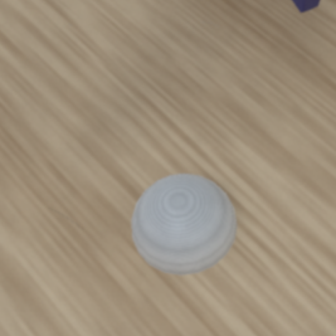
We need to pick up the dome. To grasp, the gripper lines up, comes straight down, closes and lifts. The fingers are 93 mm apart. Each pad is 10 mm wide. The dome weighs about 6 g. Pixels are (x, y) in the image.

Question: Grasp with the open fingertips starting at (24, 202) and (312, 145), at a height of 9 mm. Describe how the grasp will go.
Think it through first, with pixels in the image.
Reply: Way in: clear.
The fingers overlap it by 4 mm from their tips.
They meet a corner or a slope.
That's too steep for friction to hold.
Answer: It slips out as the fingers close.
